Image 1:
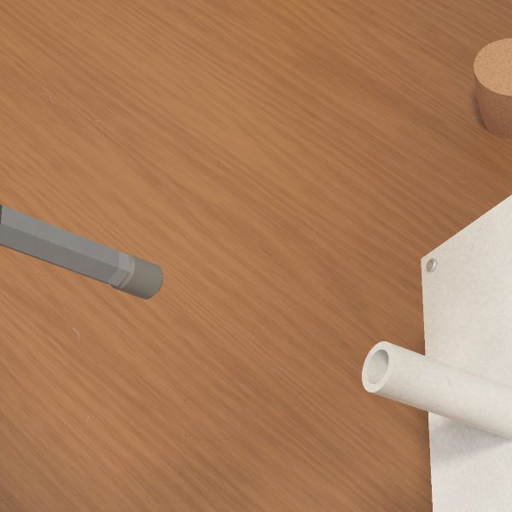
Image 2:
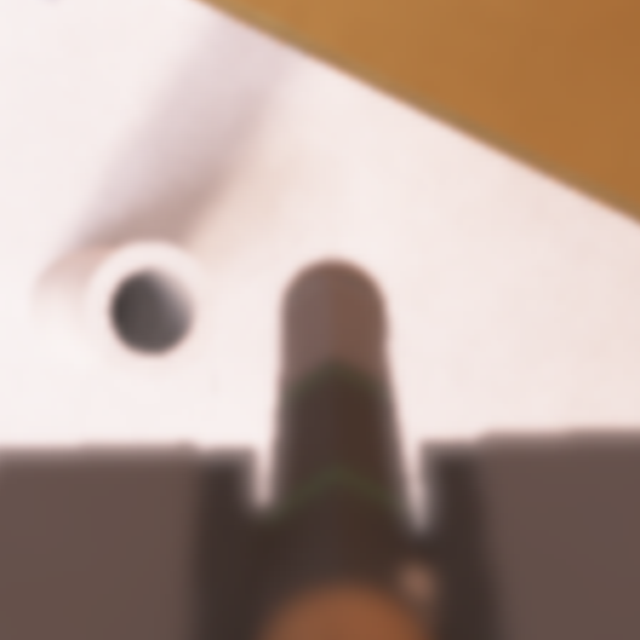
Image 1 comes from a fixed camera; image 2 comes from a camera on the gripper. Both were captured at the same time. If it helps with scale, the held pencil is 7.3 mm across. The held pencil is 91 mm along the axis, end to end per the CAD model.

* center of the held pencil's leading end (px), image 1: [154, 283]
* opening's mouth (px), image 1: [377, 366]
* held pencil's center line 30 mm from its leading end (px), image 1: [25, 234]
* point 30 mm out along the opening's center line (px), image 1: [264, 326]
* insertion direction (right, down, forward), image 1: [0.76, 0.37, 0.54]
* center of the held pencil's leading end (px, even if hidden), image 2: [333, 308]
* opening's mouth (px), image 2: [151, 311]
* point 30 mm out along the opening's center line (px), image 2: [216, 315]
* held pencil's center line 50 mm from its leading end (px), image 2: [339, 483]
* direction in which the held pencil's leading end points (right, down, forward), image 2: [0.06, -0.11, 0.99]
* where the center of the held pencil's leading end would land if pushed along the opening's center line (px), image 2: [187, 302]
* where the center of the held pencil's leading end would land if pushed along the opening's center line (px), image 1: [372, 360]
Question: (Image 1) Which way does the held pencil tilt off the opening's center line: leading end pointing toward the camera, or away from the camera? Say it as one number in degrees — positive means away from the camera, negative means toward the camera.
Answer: 15.7
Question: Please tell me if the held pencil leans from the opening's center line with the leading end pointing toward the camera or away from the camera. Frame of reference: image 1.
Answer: away
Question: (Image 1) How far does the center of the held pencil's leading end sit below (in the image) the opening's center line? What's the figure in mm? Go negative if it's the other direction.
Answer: -0.9
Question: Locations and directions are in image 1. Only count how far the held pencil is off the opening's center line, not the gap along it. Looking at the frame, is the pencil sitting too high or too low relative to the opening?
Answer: Too high
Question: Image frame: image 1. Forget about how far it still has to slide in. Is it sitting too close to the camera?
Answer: No
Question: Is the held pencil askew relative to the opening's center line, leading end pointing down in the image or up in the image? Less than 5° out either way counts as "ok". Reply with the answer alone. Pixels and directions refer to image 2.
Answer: up
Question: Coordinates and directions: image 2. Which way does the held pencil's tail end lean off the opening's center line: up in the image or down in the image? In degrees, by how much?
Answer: down, 8.7°
